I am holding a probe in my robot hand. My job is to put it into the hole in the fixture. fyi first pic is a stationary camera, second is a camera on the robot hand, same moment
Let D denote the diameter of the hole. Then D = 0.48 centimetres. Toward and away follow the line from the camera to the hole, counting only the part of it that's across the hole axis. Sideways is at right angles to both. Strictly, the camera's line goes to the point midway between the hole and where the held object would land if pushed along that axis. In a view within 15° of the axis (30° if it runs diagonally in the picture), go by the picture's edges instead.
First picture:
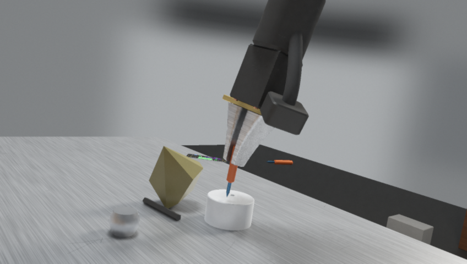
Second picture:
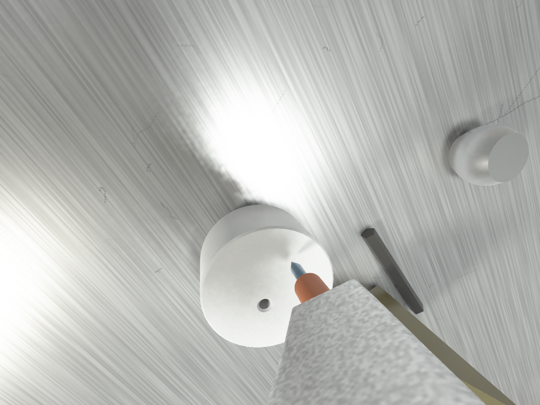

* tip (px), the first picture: x=226, y=197
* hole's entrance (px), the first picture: x=232, y=195
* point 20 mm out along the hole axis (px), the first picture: x=234, y=178
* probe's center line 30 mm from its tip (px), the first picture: x=232, y=172
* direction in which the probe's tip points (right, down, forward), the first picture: [-0.20, 0.95, 0.24]
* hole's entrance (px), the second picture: x=265, y=305
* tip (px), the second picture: x=291, y=262
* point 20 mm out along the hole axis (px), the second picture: x=277, y=340
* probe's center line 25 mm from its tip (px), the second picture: x=312, y=293
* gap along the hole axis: 3 mm
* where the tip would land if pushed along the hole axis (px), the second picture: x=289, y=258
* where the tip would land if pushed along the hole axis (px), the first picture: x=226, y=199

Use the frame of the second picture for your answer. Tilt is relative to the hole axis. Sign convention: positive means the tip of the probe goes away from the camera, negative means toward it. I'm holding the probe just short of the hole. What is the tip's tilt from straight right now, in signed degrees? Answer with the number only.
7

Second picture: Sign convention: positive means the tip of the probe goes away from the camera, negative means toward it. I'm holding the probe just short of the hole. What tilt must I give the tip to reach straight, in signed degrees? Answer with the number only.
-7

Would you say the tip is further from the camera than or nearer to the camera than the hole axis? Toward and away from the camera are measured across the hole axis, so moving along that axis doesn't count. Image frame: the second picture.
nearer

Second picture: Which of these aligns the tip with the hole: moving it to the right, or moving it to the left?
left

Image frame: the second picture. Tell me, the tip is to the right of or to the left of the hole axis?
right
